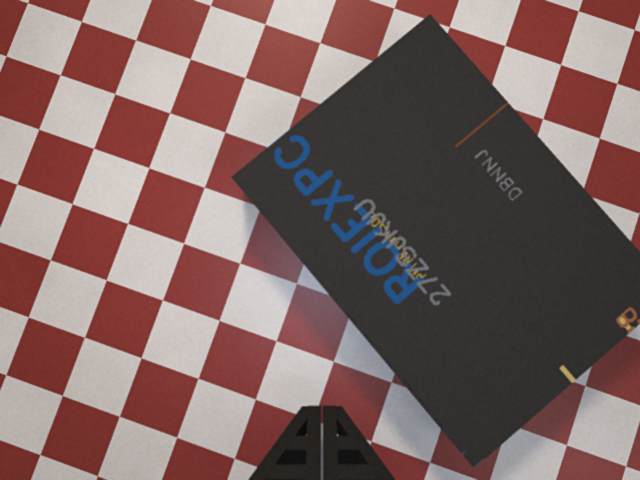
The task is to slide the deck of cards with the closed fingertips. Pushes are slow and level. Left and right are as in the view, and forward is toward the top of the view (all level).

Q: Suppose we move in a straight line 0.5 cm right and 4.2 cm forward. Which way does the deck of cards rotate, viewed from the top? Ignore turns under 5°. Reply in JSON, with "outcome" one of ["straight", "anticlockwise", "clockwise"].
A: {"outcome": "clockwise"}

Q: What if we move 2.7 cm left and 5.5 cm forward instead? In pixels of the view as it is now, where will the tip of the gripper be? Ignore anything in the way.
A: [219, 196]

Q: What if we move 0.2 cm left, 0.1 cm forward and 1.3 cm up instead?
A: [313, 425]
